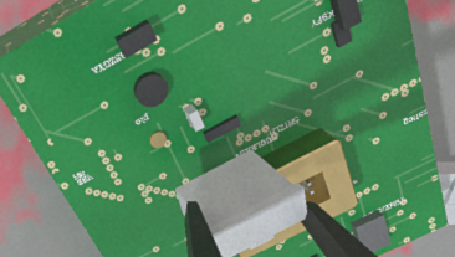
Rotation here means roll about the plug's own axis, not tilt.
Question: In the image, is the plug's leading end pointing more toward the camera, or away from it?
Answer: away
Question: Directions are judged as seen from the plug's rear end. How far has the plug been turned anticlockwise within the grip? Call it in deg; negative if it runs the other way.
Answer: 22
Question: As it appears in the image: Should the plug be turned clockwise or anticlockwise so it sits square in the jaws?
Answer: clockwise
